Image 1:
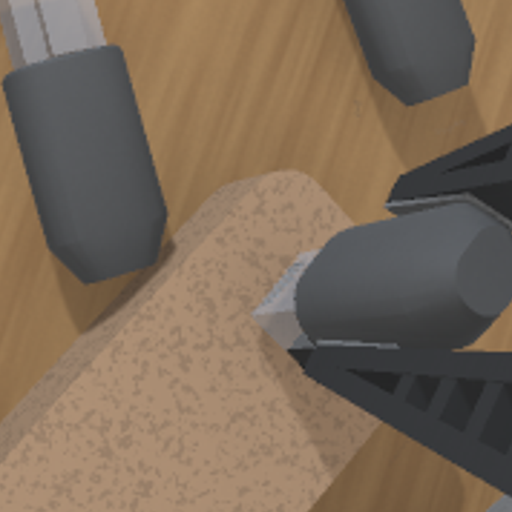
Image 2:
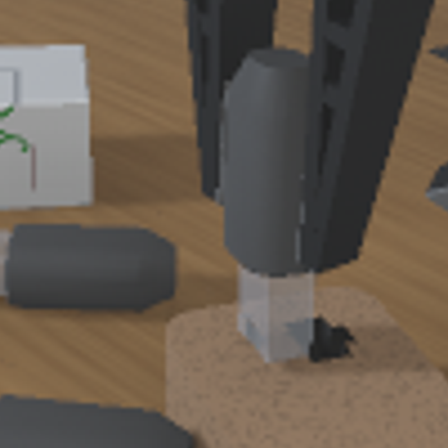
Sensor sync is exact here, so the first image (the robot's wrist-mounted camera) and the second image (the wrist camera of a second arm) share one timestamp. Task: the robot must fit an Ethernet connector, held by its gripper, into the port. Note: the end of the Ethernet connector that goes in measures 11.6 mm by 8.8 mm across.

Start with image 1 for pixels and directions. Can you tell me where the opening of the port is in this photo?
(330, 337)

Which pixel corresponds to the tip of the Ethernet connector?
(291, 301)

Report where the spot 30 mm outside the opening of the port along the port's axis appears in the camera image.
(444, 338)

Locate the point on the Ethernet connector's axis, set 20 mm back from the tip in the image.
(369, 289)

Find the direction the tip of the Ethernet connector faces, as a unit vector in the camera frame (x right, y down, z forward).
[-0.55, 0.08, 0.83]

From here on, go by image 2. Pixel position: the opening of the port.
(317, 338)

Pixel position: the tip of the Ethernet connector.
(272, 343)

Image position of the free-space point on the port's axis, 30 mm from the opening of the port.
(331, 164)

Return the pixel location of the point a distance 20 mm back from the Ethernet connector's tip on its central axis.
(275, 222)

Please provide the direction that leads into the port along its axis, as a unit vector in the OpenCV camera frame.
[-0.09, 0.82, 0.56]

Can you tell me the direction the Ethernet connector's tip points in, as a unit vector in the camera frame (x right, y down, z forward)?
[-0.06, 0.86, 0.50]

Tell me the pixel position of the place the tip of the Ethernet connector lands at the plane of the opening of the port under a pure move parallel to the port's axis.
(272, 351)

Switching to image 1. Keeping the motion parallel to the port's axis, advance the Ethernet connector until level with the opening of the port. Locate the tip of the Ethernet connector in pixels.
(286, 301)

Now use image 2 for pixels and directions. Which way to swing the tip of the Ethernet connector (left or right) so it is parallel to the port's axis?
left

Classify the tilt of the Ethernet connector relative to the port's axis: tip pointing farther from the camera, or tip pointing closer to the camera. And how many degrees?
4° closer

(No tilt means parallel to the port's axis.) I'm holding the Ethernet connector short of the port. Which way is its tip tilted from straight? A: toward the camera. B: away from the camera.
A

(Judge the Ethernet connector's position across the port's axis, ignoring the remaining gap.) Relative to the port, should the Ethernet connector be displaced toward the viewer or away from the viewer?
Away from the viewer

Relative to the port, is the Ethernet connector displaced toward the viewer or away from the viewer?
Toward the viewer

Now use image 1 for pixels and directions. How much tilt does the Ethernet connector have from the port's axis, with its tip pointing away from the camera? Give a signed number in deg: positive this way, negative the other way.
-3

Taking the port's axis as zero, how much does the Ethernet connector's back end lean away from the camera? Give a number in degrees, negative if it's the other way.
3
